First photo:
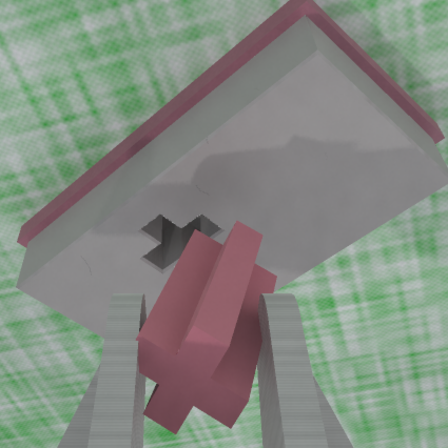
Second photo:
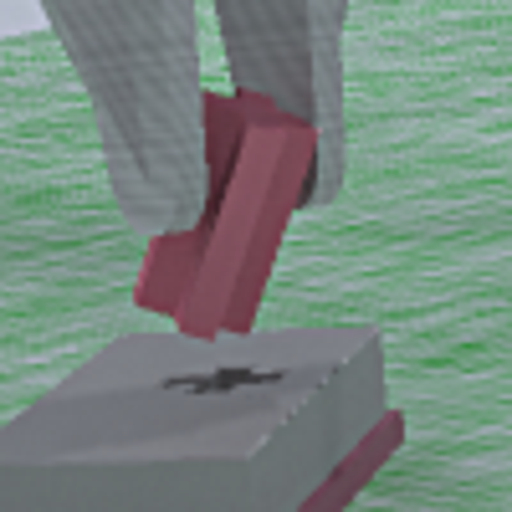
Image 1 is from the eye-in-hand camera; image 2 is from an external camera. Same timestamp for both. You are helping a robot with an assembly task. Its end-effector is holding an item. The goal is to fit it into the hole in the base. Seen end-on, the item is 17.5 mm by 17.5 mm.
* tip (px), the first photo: (229,263)
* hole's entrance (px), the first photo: (181,244)
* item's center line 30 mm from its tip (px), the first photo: (190,366)
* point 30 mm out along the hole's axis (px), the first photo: (180,376)
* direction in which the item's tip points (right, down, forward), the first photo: [0.26, -0.20, 0.95]
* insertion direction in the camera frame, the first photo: [0.00, -0.53, 0.85]
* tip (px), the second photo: (190,314)
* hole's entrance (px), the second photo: (221,378)
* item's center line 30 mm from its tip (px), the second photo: (253,131)
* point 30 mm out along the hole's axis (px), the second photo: (205,183)
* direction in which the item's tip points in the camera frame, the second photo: [-0.33, 0.90, 0.27]
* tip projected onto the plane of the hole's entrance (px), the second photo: (197,397)
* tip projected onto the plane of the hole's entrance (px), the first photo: (225,215)

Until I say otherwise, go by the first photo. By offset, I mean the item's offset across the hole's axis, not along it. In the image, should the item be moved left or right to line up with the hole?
Left

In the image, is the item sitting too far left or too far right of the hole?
Right

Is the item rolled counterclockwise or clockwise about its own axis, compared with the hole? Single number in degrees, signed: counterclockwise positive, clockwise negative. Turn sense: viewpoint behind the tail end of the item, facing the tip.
22

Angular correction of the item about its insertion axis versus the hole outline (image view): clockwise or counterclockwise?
clockwise

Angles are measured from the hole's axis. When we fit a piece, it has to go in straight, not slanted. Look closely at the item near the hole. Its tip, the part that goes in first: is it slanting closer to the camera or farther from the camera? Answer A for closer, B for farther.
B

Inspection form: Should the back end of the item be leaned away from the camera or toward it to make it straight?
The back end should be leaned 20° away from the camera.

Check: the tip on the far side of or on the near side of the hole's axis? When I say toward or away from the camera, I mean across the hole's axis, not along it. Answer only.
near side

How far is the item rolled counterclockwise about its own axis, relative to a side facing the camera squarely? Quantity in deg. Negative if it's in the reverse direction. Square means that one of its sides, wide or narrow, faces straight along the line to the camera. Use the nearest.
-8

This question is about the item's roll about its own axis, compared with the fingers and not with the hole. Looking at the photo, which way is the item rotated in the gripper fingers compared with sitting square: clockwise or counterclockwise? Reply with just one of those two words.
clockwise

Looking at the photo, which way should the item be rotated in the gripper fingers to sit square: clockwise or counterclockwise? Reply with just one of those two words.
counterclockwise

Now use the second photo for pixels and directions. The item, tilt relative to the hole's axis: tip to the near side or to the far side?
far side

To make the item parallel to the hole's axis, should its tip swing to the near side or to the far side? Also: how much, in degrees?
near side, 10 deg

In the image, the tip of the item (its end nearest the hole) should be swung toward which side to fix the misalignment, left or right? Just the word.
right
